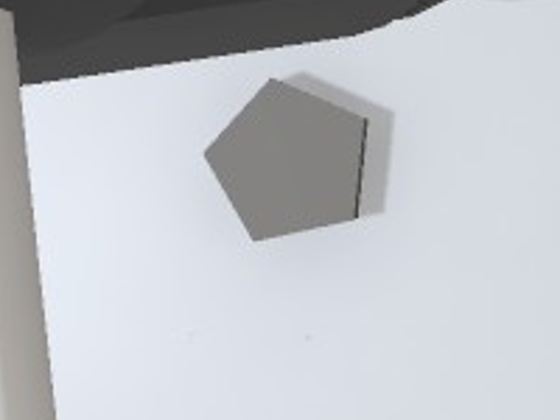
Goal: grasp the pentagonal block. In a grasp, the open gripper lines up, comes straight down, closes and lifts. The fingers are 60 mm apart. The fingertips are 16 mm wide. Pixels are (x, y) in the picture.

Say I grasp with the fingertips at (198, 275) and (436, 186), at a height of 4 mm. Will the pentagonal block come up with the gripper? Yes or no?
Yes
